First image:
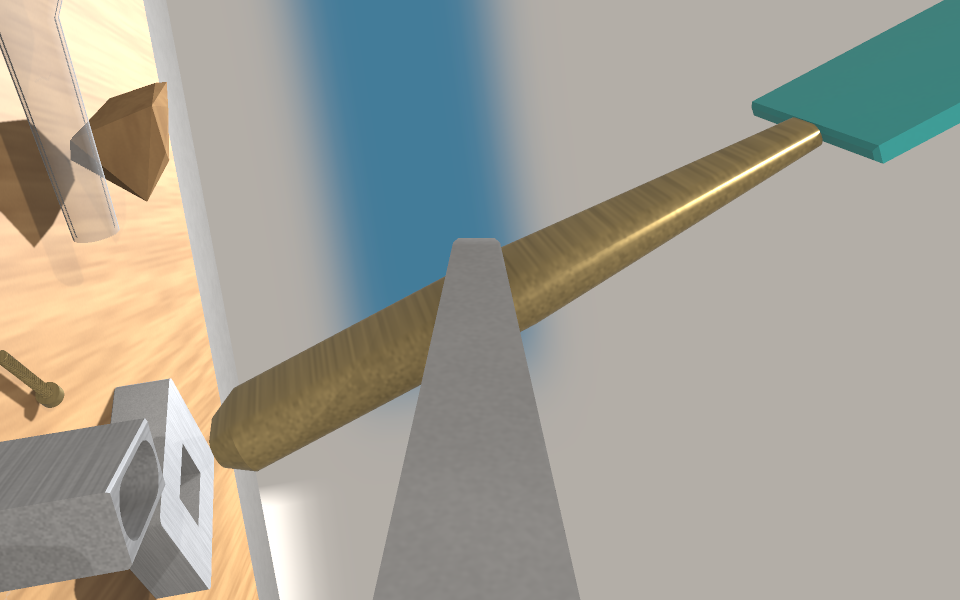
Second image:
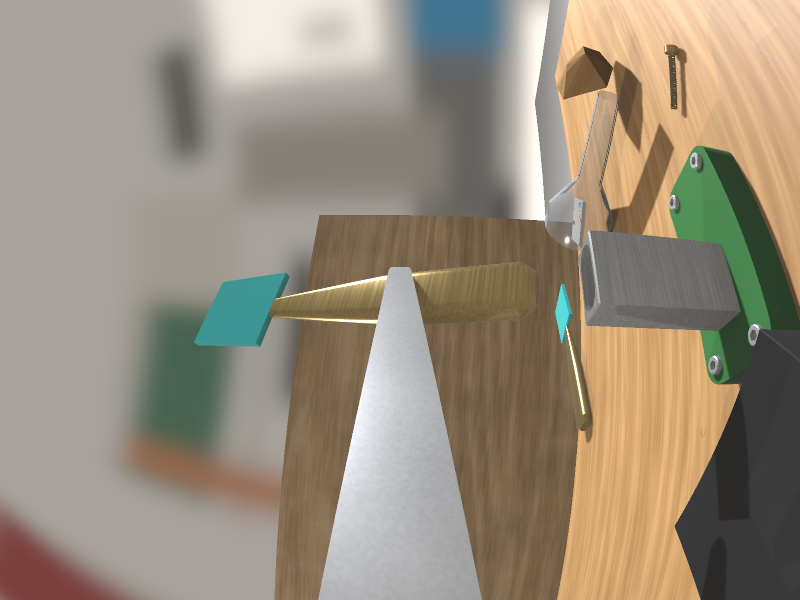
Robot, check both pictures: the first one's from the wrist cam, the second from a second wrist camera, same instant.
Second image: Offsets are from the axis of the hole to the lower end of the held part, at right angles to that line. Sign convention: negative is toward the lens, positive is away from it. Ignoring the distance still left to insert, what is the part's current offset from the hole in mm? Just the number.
4.1

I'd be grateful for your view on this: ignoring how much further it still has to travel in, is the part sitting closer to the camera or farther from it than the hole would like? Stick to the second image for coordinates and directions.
farther

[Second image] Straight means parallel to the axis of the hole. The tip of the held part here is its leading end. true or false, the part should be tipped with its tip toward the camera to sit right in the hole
false

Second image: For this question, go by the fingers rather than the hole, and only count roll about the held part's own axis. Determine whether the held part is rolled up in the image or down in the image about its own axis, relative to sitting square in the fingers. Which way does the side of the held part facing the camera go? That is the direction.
down

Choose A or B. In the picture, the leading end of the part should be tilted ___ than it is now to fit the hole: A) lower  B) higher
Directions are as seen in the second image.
A

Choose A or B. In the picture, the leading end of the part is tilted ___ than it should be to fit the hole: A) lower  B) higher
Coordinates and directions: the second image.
B

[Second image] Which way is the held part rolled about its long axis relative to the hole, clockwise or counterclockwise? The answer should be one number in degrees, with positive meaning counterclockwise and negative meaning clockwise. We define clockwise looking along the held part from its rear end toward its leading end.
+6

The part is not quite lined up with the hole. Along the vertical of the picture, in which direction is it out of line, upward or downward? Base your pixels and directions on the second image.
Downward

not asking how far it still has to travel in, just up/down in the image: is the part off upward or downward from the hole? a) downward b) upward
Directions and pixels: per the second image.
a
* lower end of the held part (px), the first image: (219, 441)
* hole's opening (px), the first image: (140, 488)
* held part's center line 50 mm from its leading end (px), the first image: (549, 267)
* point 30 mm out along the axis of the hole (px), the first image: (360, 450)
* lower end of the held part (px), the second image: (537, 289)
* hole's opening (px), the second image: (587, 277)
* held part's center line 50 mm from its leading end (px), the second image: (367, 301)
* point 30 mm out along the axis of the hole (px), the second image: (466, 271)
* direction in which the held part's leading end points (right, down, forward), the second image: [0.88, -0.06, -0.46]
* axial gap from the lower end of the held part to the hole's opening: 12.0 mm
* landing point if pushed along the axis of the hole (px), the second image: (582, 291)
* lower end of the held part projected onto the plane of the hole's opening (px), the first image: (128, 457)
